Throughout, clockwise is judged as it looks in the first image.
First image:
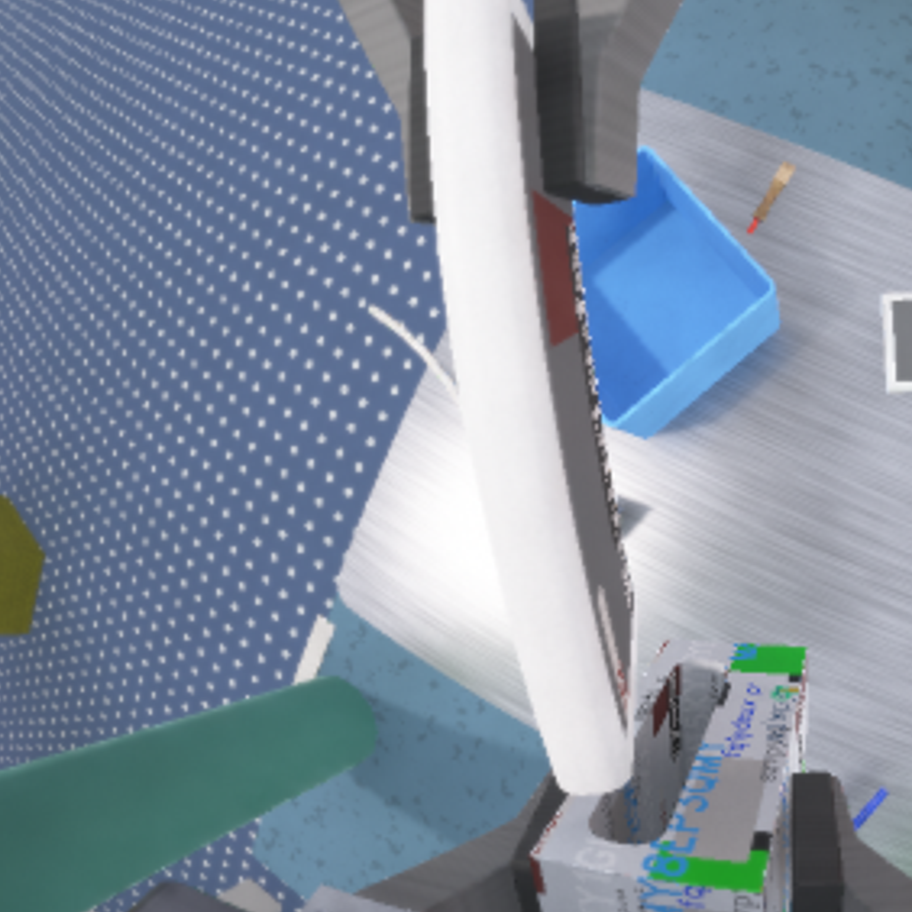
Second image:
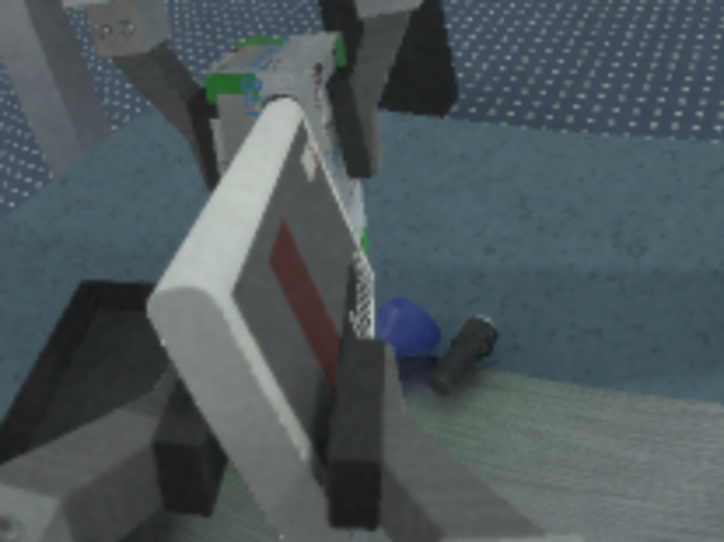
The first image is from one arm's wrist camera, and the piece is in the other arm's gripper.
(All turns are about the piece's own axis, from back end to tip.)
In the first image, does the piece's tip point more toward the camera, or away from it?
Away
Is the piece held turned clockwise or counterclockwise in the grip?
Counterclockwise
